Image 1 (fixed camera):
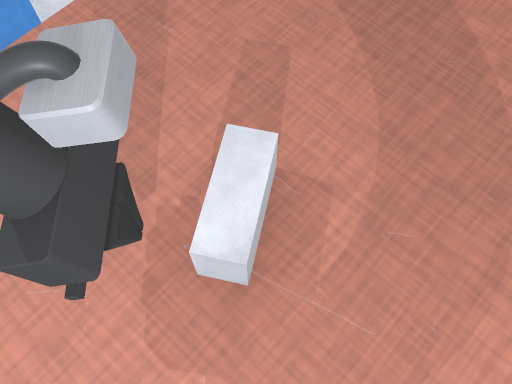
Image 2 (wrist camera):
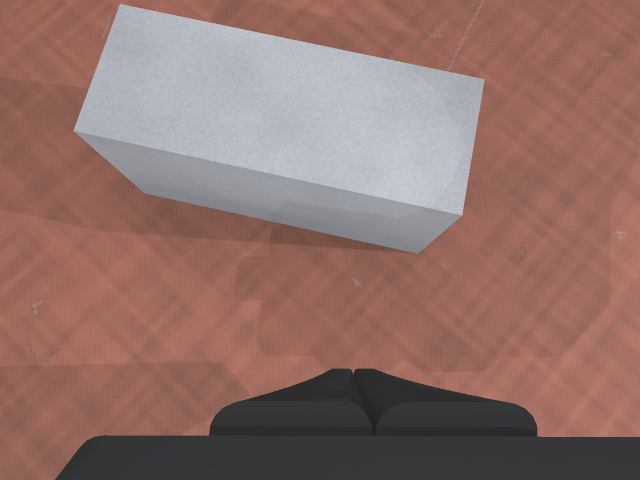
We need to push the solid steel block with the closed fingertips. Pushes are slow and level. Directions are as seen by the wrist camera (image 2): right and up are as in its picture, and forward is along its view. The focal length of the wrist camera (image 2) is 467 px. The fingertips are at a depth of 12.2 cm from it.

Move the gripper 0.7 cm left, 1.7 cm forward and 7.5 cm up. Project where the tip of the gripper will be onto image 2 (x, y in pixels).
[325, 114]

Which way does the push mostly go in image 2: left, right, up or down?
up

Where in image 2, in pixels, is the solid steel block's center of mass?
[288, 145]

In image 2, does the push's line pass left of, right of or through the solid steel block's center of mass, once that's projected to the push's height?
Right of it

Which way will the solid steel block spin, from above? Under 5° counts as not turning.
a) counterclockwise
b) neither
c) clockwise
a

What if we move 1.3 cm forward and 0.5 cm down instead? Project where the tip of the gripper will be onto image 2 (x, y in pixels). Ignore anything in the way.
[349, 387]

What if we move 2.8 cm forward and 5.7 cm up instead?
[346, 182]

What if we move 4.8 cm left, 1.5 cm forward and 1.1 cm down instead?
[185, 407]

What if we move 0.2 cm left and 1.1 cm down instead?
[344, 427]

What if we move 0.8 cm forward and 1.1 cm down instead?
[350, 414]
